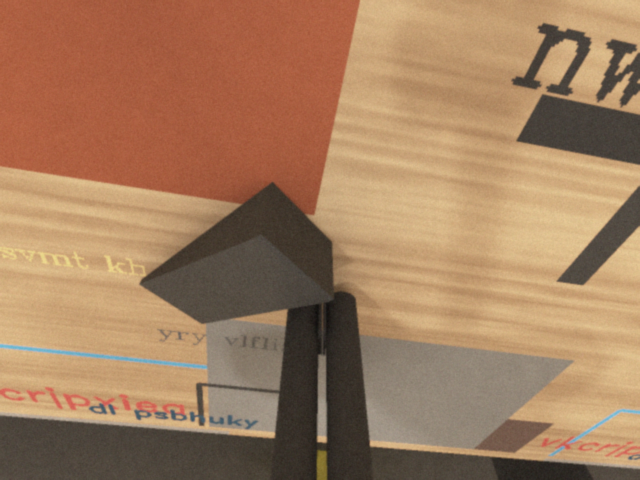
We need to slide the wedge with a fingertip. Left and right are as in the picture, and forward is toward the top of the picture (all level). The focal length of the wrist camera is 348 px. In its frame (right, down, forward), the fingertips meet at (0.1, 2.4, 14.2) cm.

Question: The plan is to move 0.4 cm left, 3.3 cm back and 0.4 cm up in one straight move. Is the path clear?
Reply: Yes.

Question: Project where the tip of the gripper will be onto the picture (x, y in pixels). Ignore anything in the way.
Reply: (312, 355)
